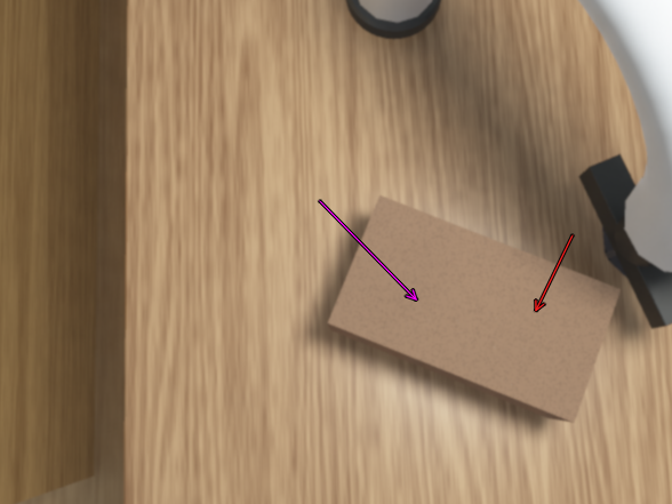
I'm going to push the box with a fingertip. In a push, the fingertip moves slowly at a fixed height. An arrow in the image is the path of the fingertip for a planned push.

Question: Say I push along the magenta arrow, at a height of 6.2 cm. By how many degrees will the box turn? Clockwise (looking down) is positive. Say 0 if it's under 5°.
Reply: -12
